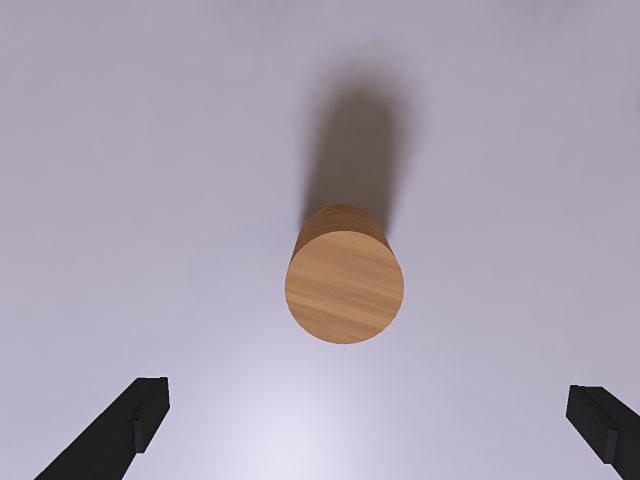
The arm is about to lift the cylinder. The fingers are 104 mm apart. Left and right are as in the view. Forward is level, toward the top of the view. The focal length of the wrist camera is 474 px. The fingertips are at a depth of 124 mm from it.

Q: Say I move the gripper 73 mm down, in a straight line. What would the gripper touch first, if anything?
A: Nothing

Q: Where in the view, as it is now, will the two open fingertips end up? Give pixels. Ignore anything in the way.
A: [228, 296] and [481, 300]

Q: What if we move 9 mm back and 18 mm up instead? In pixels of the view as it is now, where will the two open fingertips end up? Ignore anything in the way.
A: [146, 468] and [600, 479]

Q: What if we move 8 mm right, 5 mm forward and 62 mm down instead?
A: [241, 294] and [510, 298]

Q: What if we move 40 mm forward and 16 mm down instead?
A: [178, 229] and [555, 234]
